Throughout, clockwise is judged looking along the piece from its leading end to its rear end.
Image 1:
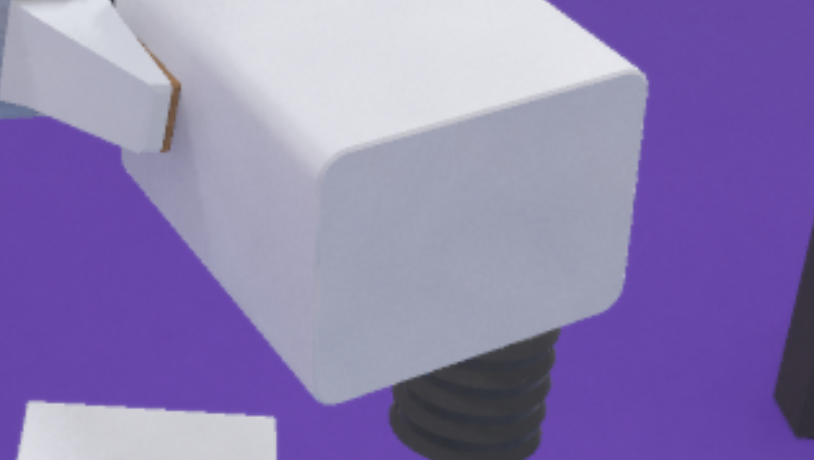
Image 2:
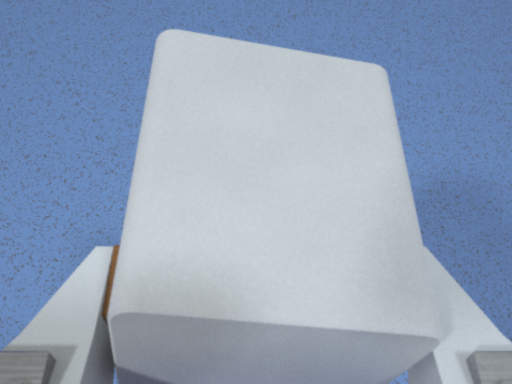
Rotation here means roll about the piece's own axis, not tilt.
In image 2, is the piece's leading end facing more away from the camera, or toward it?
away

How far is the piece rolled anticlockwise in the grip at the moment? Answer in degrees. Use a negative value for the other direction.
11

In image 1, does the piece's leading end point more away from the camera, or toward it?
toward
